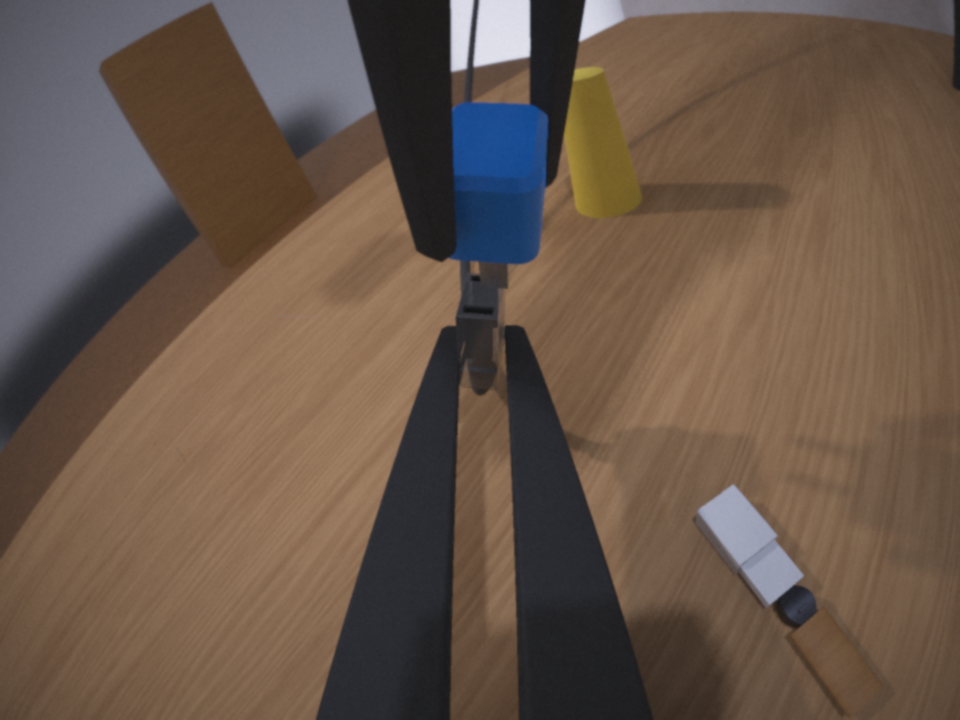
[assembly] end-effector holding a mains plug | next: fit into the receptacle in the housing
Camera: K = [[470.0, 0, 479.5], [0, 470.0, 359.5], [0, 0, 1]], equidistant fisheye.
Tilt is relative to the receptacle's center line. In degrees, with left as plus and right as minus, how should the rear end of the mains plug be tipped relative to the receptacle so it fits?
-3°
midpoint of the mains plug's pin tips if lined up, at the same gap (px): [481, 271]
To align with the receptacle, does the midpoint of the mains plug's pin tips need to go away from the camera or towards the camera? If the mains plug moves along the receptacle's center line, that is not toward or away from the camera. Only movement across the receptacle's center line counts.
towards
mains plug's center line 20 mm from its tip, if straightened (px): [499, 190]
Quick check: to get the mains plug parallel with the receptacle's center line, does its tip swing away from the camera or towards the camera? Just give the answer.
towards
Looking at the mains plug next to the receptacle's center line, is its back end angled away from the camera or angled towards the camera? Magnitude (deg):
17 degrees towards
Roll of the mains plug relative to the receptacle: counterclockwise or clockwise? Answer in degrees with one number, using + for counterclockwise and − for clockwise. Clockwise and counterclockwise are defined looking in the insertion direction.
-1
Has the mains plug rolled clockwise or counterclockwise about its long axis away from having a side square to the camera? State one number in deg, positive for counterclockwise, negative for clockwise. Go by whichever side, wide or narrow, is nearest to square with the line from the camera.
-10
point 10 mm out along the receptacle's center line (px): [481, 260]
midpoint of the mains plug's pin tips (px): [498, 265]
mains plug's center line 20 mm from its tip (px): [494, 206]
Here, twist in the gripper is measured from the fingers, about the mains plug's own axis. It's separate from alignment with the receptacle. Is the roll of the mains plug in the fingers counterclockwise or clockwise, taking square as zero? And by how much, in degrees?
27 degrees counterclockwise
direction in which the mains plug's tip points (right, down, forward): [0.07, 0.46, 0.89]
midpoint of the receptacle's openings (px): [482, 293]
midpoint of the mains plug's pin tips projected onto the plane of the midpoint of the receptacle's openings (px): [498, 287]
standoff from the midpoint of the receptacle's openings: 7 mm
